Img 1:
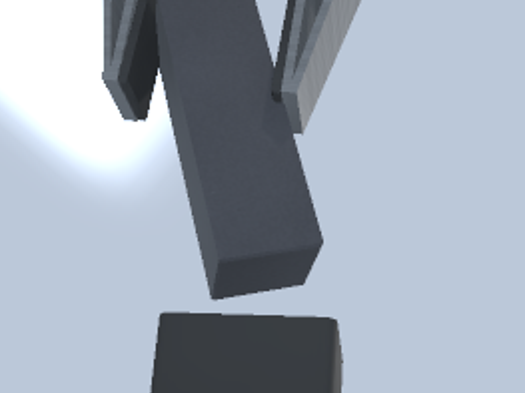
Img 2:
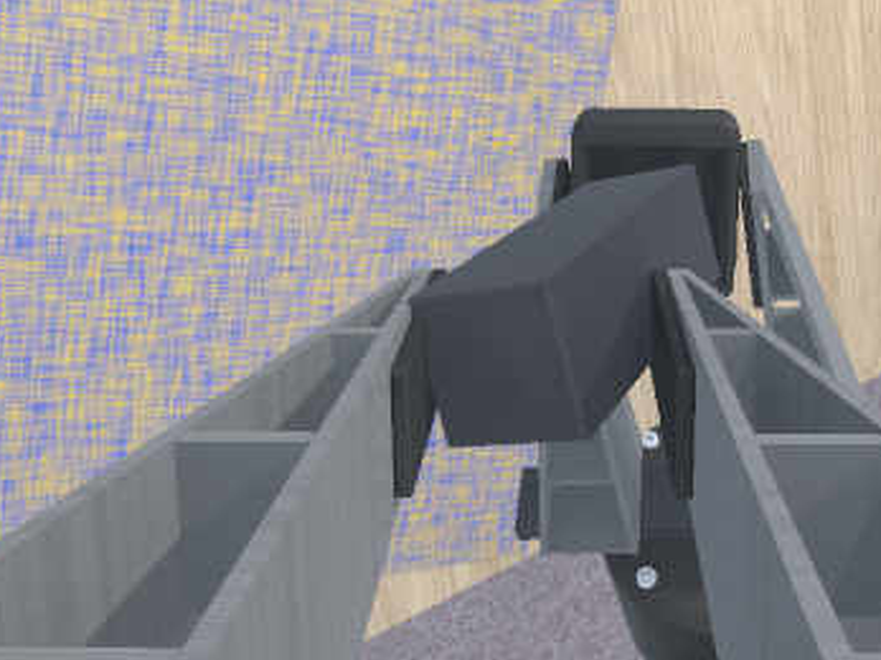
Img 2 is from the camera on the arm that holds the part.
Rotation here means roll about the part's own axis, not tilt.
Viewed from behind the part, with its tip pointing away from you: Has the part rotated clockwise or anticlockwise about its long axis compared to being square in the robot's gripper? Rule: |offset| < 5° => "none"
anticlockwise
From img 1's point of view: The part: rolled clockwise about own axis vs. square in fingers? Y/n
yes
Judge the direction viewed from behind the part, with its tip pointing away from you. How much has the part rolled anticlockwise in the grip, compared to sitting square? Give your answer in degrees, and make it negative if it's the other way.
15
